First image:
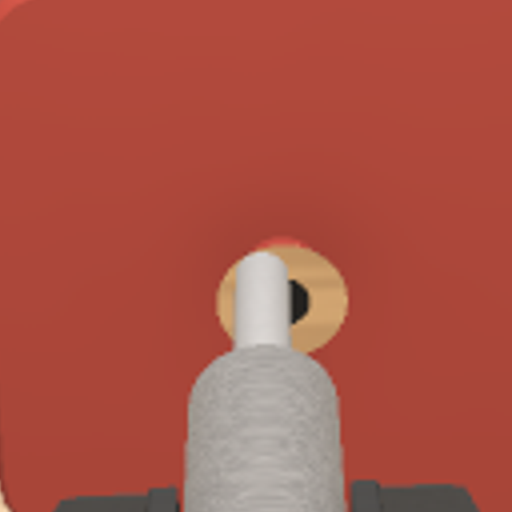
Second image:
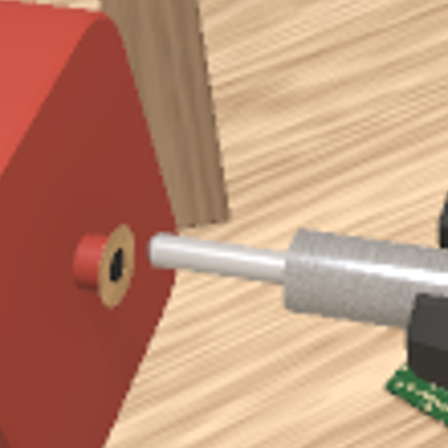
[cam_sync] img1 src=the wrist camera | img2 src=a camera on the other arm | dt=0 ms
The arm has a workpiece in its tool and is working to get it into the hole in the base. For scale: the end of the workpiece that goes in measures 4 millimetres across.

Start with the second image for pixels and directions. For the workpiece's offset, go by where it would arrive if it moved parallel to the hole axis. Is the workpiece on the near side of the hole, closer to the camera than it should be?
Yes
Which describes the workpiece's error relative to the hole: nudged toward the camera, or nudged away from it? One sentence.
It's nudged toward the camera.
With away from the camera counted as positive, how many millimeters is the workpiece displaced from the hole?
-6 mm
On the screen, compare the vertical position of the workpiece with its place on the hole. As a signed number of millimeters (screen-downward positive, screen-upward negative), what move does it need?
+3 mm
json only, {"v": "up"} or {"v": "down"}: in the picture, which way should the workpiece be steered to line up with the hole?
{"v": "down"}
